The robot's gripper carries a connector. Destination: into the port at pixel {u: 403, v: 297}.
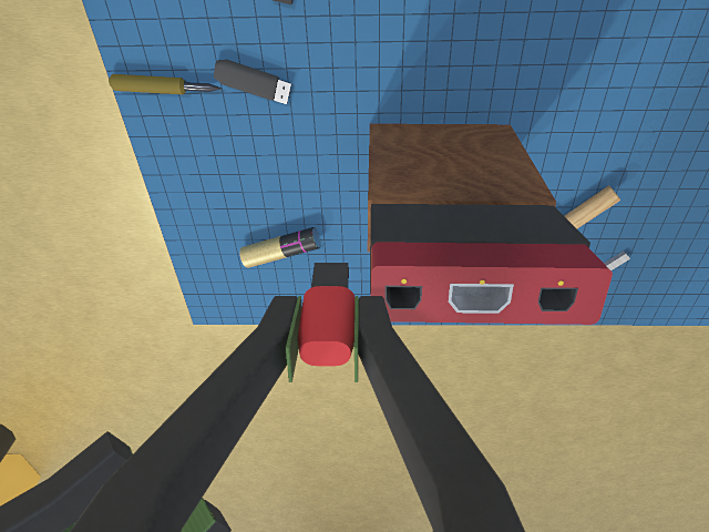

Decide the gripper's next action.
Tilt the connector's tail end 10° toward the viewer, pivoting on its tip. Shift the connector 28.4 mm to the right and 12.4 mm away from the viewer. Then push it straight in.
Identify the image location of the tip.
[331, 271]
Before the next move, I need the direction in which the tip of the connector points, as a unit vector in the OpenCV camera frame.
[0.00, -0.60, 0.80]
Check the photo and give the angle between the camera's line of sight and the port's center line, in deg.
31°
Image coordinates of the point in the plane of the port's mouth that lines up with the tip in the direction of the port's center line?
[332, 269]
